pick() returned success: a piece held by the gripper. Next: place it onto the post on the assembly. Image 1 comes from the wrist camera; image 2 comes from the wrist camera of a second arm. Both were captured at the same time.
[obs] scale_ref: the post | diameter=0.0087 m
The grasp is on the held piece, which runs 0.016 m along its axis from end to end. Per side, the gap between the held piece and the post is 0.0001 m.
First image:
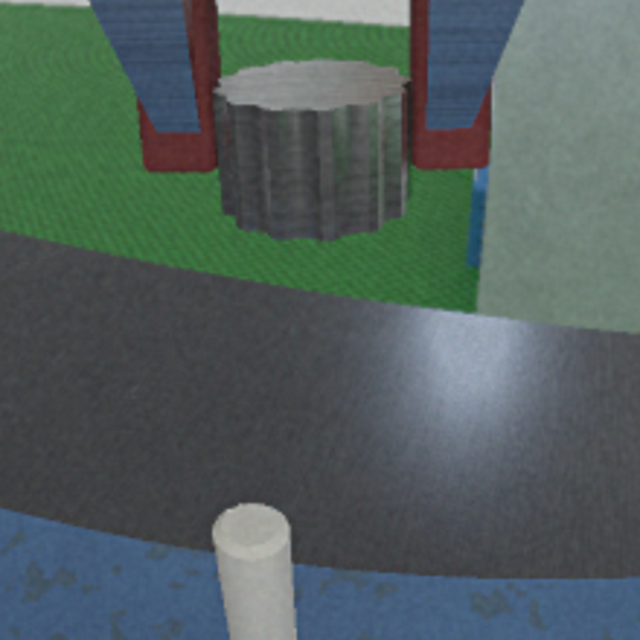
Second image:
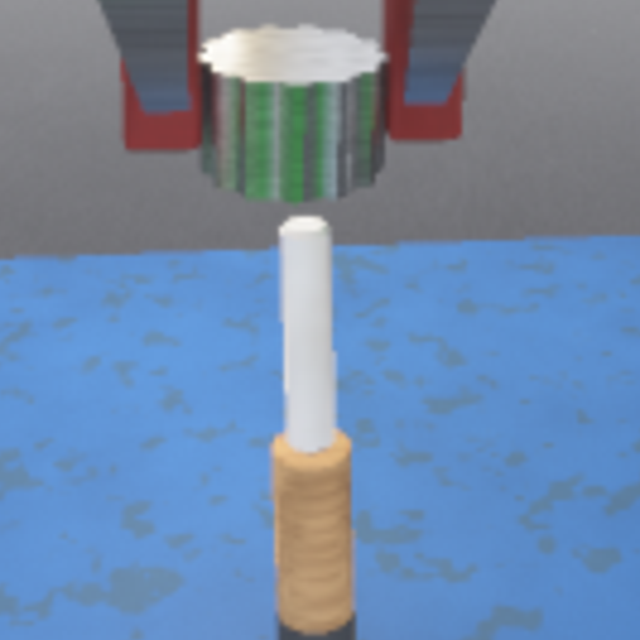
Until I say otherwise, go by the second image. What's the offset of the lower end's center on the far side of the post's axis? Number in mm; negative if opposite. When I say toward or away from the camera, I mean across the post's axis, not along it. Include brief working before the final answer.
The second image: lower end at (292, 165), post at (305, 224)
The first image: lower end at (315, 200), post at (250, 524)
Let g be the gap along the axis, d the offset away from the second image's camera, and s the offset to the right in the second image
s ≈ -1.7 mm
In the second image it looks 8.1 mm out along the axis: 0.92 g + 0.39 d = 8.1
In the first image it looks 41.6 mm out along the axis: 0.66 g - 0.72 d + 0.22 s = 41.6
Solving: g = 24.1 mm, d = -36.2 mm
Answer: -36.2
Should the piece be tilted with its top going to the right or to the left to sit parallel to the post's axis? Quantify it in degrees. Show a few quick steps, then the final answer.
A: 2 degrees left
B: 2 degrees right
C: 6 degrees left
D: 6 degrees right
Lower end at (292, 165)
10 mm back along its center line: (292, 98)
If it were straight, that would be at (290, 97)
The difference has a component of 2.7 px to the right
At about 7.31 px/mm, that's 2.7 / 7.31 = 0.4 mm
Its top leans asin(0.4 / 10) = 2° that way, so its lower end points to the left
Answer: A
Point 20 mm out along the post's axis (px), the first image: (237, 393)
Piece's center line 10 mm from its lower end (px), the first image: (313, 129)
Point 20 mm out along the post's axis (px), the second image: (301, 112)
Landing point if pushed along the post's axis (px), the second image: (296, 321)
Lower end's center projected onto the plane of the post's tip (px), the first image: (317, 345)
